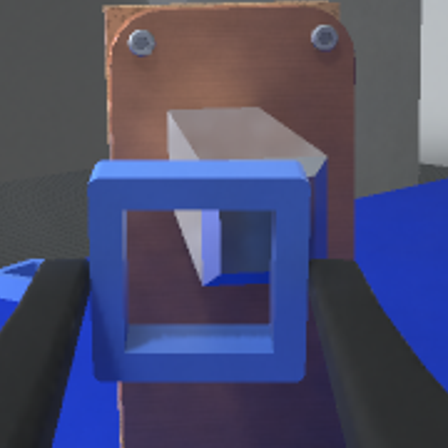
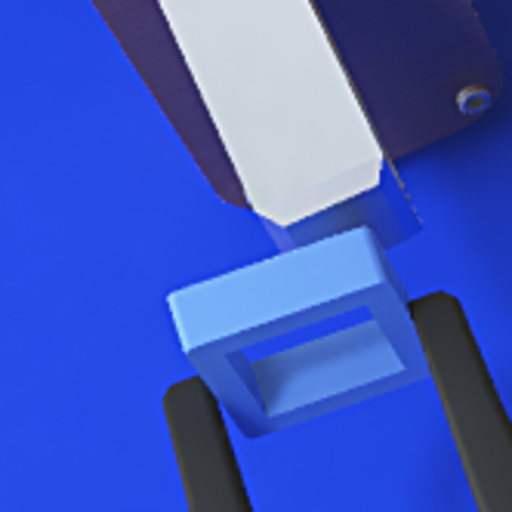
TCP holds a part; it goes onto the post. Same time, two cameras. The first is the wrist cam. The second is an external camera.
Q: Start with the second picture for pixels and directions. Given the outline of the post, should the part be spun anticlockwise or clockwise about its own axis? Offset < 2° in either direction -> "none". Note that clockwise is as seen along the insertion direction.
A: none
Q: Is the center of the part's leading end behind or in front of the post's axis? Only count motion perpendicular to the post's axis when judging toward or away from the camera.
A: Behind
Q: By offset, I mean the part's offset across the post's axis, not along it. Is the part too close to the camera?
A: No.
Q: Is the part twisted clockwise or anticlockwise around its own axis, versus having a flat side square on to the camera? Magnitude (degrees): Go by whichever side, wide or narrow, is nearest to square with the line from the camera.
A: Anticlockwise, 7°
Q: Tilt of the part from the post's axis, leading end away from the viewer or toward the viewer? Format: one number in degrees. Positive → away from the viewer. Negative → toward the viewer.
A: -6
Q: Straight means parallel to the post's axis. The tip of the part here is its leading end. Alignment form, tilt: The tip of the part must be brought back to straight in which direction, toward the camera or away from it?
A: The tip must be brought back 6° away from the camera.
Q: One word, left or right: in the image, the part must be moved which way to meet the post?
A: right
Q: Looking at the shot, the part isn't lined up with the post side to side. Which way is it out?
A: Left
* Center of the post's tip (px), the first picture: [267, 225]
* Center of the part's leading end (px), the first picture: [199, 258]
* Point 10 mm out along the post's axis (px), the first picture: [281, 244]
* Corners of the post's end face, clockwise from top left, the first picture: [218, 179], [314, 175], [314, 269], [220, 273]
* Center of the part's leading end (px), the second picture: [297, 306]
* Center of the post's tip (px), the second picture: [347, 233]
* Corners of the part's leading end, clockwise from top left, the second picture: [164, 293], [368, 222], [423, 318], [230, 386]
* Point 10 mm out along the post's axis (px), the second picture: [377, 296]
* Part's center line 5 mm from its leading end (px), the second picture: [309, 342]
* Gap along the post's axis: 5 mm
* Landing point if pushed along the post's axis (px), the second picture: [284, 277]
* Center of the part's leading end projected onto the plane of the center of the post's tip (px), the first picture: [195, 249]
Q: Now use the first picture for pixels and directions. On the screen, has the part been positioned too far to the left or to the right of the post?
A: It has been positioned too far to the left.
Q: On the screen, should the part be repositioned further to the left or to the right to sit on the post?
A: It should be repositioned further to the right.
